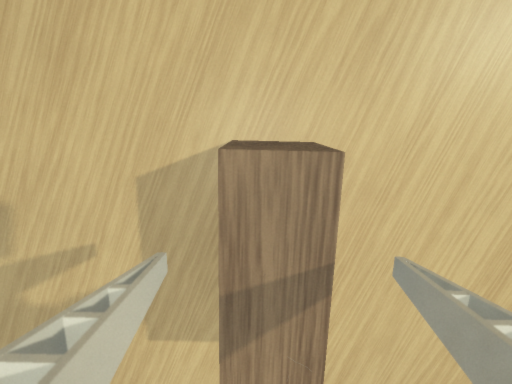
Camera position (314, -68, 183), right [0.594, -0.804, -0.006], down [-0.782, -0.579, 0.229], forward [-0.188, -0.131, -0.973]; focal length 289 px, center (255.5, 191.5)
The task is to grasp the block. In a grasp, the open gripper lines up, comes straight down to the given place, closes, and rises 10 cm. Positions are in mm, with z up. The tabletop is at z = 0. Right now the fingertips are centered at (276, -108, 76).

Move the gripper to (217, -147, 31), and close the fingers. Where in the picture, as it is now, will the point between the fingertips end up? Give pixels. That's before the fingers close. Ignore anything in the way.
(266, 335)

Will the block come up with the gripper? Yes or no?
Yes
